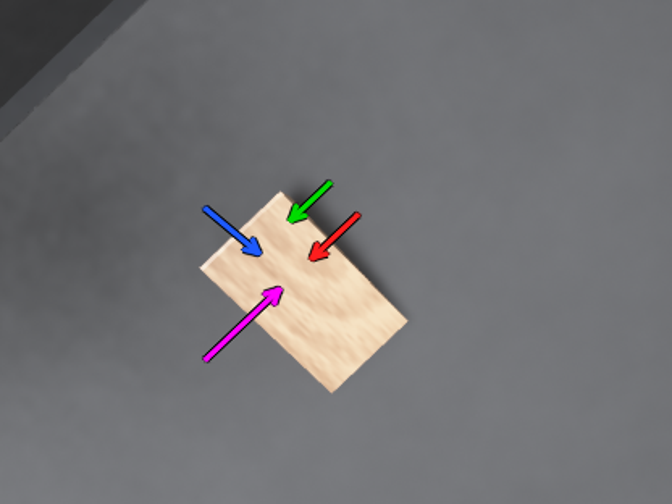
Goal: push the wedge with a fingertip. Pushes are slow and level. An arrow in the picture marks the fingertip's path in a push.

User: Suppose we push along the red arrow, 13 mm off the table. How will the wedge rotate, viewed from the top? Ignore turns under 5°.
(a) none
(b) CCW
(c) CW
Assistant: a
